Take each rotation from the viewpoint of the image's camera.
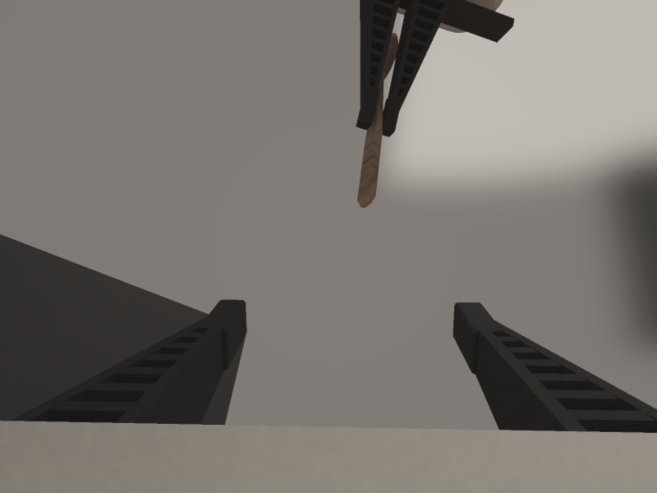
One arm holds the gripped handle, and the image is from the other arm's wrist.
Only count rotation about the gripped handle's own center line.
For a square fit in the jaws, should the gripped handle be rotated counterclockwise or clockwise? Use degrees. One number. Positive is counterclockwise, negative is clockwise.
18
